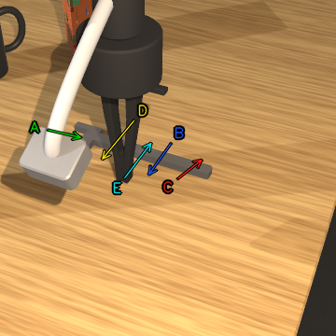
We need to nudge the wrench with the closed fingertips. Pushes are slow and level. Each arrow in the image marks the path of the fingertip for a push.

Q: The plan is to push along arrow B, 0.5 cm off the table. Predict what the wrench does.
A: It slides, and turns clockwise by about 30° (seen from above).

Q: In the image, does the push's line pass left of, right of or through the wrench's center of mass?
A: Right of it

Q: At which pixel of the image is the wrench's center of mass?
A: (131, 149)
